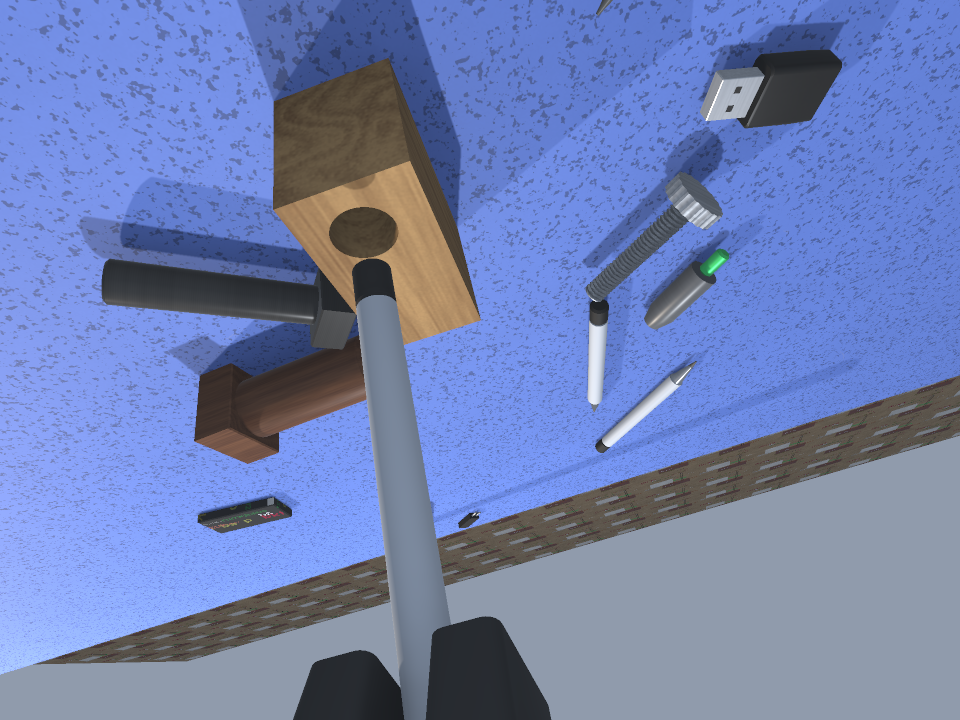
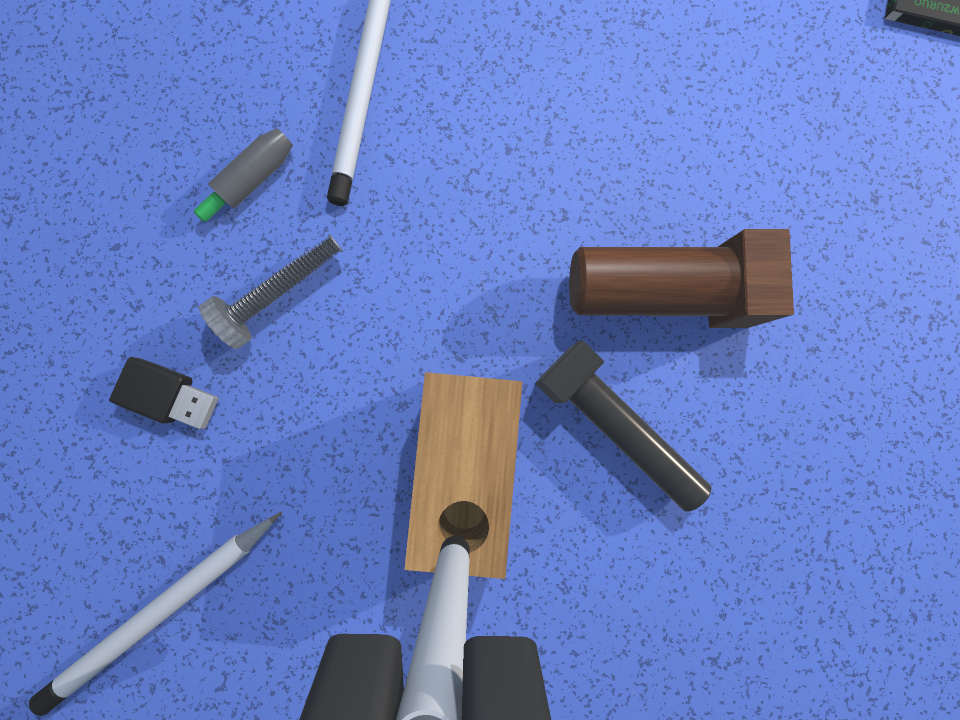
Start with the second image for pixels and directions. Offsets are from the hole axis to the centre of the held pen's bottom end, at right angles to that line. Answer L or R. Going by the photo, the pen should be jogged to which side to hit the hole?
R

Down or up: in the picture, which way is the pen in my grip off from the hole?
down

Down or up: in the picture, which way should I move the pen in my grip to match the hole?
up

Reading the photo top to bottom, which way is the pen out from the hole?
Toward the bottom
